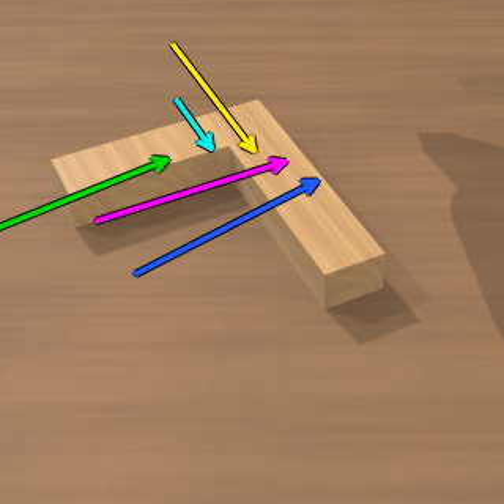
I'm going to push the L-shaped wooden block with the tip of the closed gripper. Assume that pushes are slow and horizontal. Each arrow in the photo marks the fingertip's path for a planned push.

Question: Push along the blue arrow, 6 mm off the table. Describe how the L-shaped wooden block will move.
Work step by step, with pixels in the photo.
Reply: The push goes from (136, 273) to (316, 181).
In the photo, it goes mostly right.
The center of mass is at (230, 185).
The push's line passes below the center of mass.
Pushing right, below the center of mass, turns it counterclockwise.
Answer: It slides, and turns counterclockwise by about 30° (seen from above).
